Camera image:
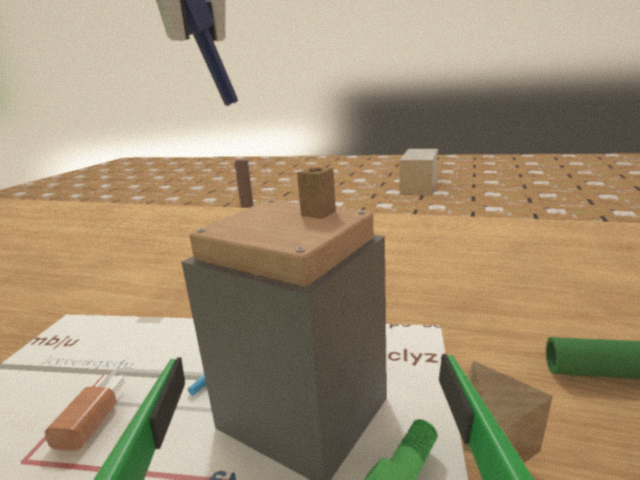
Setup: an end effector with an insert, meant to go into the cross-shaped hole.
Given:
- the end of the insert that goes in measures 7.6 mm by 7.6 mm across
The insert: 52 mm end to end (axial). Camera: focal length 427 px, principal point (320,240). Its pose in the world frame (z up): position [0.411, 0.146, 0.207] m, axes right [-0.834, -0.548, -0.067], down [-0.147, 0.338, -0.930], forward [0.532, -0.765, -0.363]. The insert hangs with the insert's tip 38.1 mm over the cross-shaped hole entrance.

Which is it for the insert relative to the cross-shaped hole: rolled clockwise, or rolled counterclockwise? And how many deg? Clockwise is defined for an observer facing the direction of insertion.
Hard to tell from this view: probably between 15 degrees clockwise and 16 degrees counterclockwise. I'd look again from closer, or from another side.
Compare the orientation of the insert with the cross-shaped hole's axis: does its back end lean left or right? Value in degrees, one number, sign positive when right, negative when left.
-15
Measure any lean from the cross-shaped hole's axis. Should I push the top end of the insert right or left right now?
Right
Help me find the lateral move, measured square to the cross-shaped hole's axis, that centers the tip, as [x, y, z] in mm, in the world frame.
[-32.0, -24.3, 0.0]
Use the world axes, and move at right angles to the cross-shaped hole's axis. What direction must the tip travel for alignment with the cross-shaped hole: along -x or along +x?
-x
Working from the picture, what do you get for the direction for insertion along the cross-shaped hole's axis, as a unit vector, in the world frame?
[0.00, 0.00, -1.00]
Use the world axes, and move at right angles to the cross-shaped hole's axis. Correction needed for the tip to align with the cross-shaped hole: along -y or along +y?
-y
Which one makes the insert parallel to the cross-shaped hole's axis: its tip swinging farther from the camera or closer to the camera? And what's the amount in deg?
17 degrees closer
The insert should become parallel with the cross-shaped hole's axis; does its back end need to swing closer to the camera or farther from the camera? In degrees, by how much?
17 degrees farther
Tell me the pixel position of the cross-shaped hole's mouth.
(315,170)
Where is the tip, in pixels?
(231,102)
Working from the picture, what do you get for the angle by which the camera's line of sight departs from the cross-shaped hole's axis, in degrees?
78
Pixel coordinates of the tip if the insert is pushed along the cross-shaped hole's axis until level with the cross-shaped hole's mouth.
(241,176)
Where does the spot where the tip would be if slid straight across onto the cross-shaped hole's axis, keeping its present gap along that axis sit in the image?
(310,96)
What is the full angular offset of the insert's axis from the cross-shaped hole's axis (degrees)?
22
